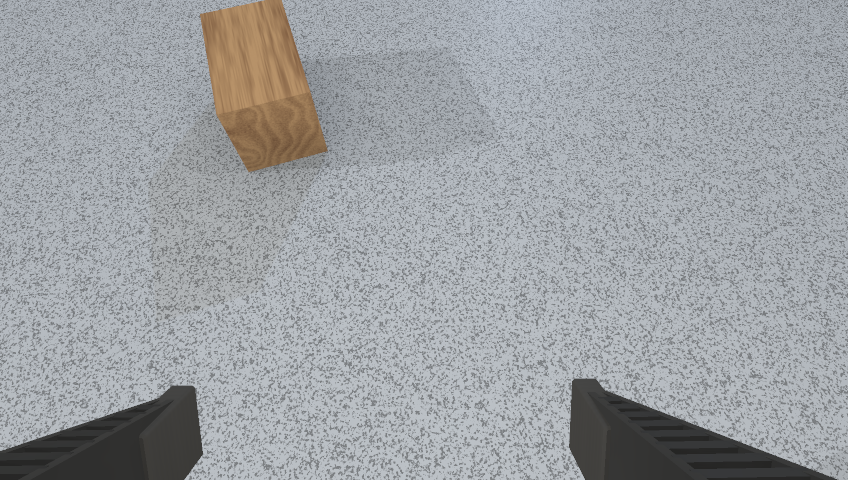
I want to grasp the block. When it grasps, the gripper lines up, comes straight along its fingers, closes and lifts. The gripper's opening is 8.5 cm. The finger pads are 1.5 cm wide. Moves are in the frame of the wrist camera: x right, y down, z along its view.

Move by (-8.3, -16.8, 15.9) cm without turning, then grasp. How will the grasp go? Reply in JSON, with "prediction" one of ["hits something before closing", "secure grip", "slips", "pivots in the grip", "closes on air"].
{"prediction": "secure grip"}

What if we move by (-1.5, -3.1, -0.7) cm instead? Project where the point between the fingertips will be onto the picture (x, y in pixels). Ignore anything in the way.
(311, 284)

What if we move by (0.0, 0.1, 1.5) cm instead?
(389, 399)

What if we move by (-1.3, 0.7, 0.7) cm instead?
(333, 434)

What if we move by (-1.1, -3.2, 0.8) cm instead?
(344, 274)

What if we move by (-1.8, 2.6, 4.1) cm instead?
(341, 447)

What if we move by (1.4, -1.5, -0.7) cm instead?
(445, 360)
